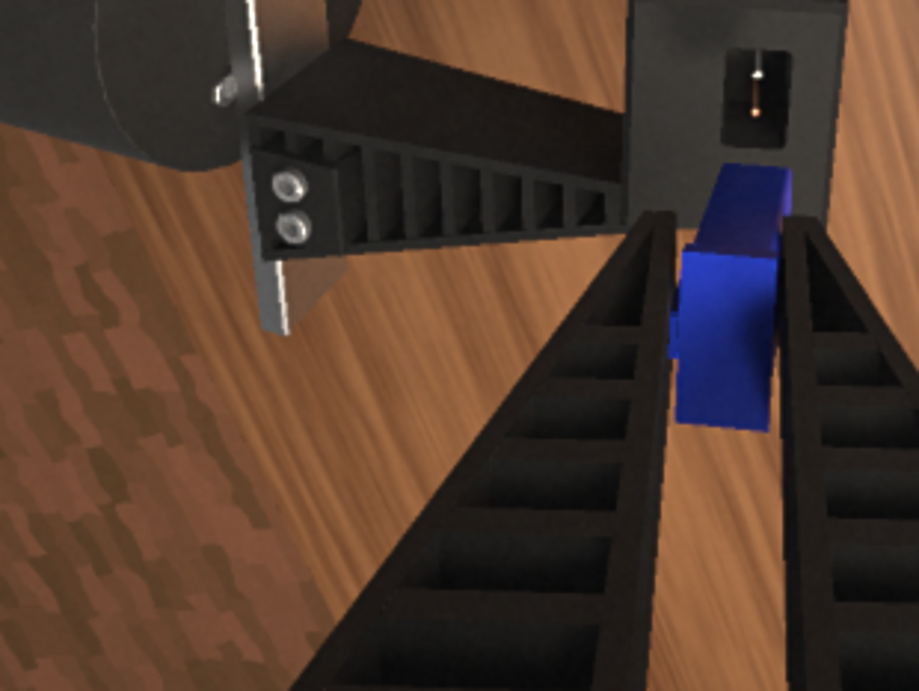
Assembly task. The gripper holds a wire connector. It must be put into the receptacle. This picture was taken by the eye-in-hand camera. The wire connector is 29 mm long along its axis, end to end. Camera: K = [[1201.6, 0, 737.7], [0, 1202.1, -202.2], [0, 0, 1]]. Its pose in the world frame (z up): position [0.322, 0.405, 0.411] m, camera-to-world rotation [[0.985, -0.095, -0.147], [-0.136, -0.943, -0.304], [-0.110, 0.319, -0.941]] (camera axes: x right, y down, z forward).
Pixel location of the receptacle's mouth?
[756, 99]

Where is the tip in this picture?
[754, 227]

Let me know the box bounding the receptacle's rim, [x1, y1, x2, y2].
[719, 47, 793, 150]

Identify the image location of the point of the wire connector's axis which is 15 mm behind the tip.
[740, 279]

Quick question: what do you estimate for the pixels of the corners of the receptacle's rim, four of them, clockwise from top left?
[726, 47], [793, 51], [785, 150], [719, 146]

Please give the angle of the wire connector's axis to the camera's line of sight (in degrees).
21

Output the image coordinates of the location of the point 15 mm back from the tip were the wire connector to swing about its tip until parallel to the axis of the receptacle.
[754, 320]

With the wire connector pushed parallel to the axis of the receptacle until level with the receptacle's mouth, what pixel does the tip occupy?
[754, 118]

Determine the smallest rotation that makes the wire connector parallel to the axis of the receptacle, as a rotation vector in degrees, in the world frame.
[18, 3, -2]

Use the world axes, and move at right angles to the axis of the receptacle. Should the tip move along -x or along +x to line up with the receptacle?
+x

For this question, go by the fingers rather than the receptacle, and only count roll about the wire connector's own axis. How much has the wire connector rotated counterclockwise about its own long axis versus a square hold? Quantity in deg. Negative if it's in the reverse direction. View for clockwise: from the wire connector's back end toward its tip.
-1

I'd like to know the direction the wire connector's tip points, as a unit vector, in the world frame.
[-0.04, -0.30, -0.95]

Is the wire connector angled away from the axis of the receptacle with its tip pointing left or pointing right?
right

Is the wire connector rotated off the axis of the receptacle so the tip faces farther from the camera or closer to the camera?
farther

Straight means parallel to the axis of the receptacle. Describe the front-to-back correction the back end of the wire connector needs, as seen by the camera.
Leaning away from the camera

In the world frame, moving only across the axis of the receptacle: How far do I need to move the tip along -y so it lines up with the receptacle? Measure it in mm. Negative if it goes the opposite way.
-2.9

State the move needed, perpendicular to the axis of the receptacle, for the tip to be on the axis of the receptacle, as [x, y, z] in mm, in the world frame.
[0.7, 2.9, 0.0]

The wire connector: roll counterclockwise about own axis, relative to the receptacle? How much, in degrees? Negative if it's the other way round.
2

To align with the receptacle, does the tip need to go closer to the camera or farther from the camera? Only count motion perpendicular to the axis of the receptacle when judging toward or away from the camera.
closer

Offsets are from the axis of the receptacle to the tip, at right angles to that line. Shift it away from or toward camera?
Toward
